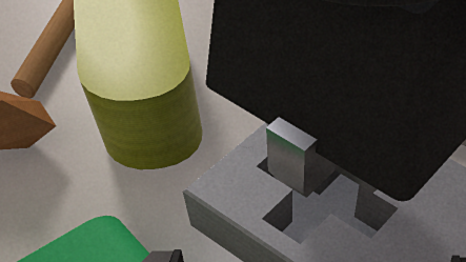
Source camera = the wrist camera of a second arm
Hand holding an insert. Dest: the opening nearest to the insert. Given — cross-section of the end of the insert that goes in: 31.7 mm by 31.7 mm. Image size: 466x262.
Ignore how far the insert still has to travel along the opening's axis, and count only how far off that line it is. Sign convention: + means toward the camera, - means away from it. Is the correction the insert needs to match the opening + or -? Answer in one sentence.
The correction is +.
